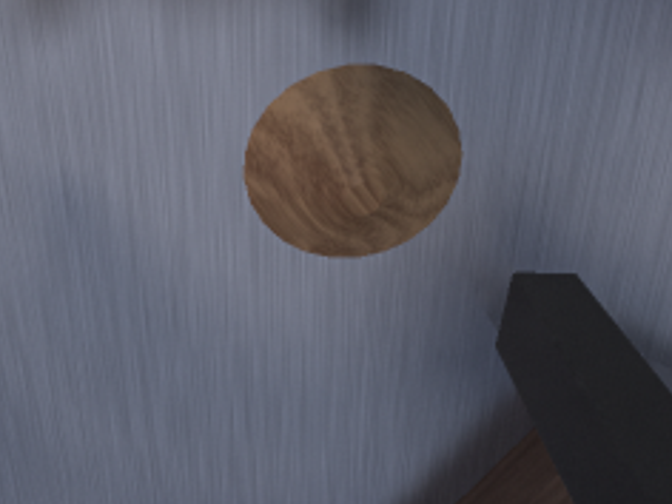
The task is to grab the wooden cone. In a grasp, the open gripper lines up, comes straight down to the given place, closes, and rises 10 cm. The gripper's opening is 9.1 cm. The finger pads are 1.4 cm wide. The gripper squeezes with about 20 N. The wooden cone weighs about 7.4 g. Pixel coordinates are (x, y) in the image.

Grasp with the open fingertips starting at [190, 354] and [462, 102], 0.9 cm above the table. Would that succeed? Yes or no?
No
